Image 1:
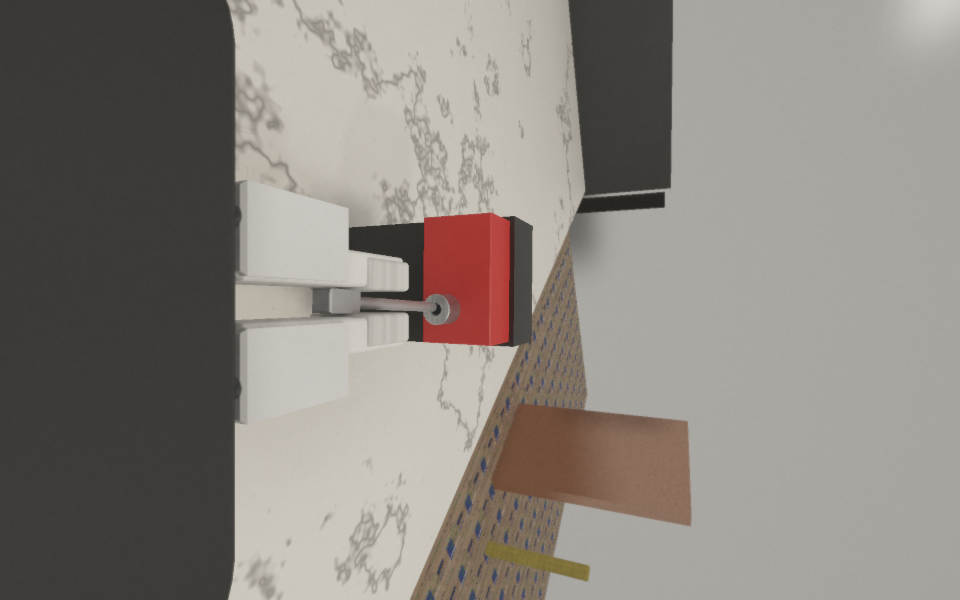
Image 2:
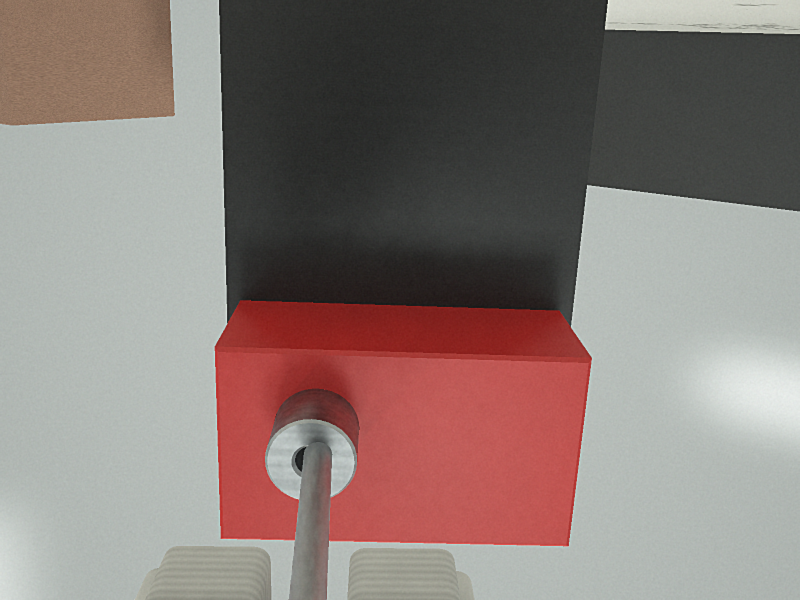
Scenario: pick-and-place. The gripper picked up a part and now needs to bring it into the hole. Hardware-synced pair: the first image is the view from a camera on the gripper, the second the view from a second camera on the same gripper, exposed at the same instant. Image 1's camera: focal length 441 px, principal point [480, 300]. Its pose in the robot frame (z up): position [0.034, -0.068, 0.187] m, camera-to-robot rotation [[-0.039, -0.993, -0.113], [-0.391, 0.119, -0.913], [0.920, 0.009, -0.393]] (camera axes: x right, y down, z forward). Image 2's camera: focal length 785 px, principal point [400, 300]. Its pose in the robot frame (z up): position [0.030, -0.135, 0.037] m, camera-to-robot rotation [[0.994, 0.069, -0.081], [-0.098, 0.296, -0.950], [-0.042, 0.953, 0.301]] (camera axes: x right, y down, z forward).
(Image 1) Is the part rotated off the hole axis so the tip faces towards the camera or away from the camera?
away
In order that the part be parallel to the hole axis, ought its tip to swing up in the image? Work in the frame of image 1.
yes
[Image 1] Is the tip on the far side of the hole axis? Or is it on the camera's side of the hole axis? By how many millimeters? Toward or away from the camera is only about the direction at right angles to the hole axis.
1.4 mm to the far side
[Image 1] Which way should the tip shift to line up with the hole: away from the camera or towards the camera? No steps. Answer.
towards
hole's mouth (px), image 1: [435, 309]
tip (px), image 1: [432, 307]
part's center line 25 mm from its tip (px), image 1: [401, 305]
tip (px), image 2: [318, 454]
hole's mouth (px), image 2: [310, 462]
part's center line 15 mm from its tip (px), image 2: [313, 515]
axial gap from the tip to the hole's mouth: 0.2 mm
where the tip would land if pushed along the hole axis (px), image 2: [318, 453]
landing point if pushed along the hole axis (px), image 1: [432, 307]
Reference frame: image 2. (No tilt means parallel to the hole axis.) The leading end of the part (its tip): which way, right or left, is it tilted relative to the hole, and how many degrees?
Left, 2.4°
